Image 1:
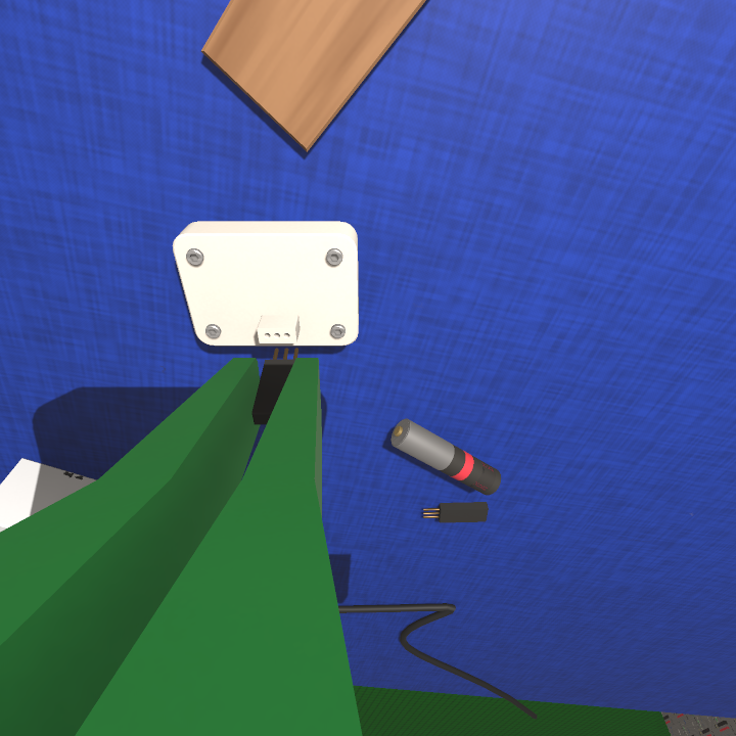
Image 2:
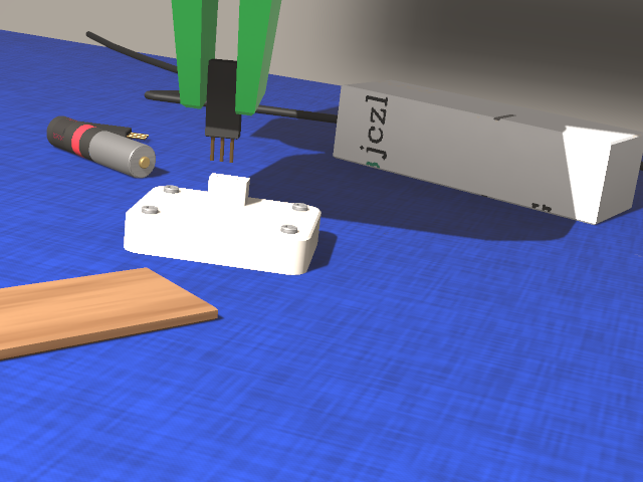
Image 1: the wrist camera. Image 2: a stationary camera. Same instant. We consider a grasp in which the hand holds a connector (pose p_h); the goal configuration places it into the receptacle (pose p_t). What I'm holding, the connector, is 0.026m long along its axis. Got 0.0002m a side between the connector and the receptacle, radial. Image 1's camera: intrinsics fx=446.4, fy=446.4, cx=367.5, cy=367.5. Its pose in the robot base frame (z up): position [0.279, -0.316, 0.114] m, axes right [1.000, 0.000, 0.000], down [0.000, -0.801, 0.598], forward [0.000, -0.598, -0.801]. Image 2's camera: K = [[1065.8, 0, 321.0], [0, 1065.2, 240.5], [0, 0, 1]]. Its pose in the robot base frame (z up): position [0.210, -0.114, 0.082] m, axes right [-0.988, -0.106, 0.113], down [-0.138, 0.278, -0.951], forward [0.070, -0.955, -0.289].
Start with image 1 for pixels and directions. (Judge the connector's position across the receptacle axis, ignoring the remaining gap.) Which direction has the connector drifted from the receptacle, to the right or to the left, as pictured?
It has drifted to the right.

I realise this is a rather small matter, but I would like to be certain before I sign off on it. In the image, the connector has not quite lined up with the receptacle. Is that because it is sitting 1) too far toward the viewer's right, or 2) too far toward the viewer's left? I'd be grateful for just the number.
1

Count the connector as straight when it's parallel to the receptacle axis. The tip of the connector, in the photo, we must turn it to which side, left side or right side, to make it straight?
right

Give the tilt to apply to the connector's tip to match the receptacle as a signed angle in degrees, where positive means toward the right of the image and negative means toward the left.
+2°
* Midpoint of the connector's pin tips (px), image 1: (286, 349)
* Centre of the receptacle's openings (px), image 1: (277, 335)
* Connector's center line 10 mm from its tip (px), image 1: (282, 373)
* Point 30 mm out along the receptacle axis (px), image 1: (253, 414)
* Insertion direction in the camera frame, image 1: [0.00, -0.60, 0.80]
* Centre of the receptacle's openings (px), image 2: (229, 177)
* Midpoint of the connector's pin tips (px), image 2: (221, 161)
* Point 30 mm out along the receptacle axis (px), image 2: (240, 61)
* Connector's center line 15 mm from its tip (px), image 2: (224, 103)
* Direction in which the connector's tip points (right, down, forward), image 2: [-0.08, 0.96, 0.29]
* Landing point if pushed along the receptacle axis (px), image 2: (220, 174)
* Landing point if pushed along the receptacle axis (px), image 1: (288, 342)

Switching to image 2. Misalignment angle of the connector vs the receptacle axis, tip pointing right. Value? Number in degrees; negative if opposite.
2

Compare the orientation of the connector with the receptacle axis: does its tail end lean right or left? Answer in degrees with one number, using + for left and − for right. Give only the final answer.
2
